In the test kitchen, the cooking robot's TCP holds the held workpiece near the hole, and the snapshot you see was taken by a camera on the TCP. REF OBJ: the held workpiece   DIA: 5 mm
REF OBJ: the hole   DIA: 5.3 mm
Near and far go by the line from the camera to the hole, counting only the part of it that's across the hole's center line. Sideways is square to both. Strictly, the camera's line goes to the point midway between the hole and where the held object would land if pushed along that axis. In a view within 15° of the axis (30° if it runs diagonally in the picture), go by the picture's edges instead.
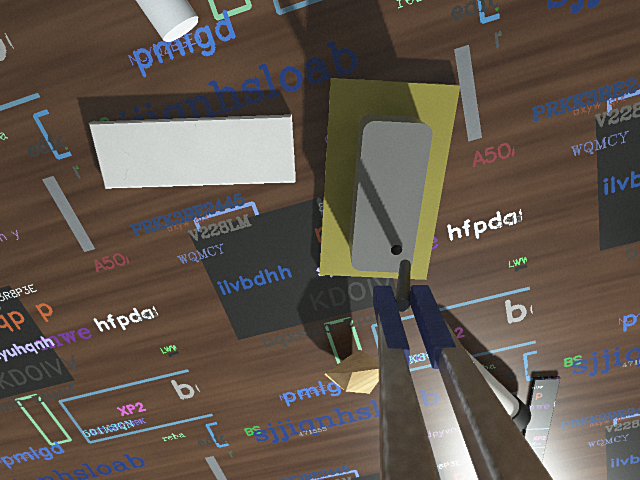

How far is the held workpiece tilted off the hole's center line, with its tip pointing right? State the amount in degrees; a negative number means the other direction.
6

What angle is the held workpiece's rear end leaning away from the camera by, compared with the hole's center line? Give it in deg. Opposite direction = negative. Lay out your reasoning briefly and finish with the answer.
Tip at x=405, y=264
50 mm back along its center line: x=402, y=300
If it were straight, that would be at x=430, y=330
The difference has a component of 33.0 px closer to the camera
At about 2.39 px/mm, that's 33.0 / 2.39 = 13.8 mm
Its rear end leans asin(13.8 / 50) = 16° that way, so its tip points farther from the camera
So: -16

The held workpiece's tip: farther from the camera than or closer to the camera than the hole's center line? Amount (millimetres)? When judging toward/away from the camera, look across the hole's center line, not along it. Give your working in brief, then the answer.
Tip at x=405, y=264, hole at x=396, y=250
Gap along the axis ≈ 3.2 mm
Pushed straight in, it lands at x=404, y=261
Its miss has a component of 13.2 px farther from the camera
Scale that way ≈ 1.91 px/mm
Offset = 13.2 / 1.91 = 6.9 mm
So: 6.9 mm farther

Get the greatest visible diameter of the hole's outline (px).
12

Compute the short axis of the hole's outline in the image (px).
10

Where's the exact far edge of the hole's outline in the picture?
x=398, y=254

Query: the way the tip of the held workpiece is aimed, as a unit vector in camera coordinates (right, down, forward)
[0.21, -0.20, 0.96]

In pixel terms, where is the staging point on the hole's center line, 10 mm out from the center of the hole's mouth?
x=400, y=259

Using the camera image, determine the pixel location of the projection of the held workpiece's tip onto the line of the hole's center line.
x=397, y=253

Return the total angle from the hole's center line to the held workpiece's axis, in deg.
17
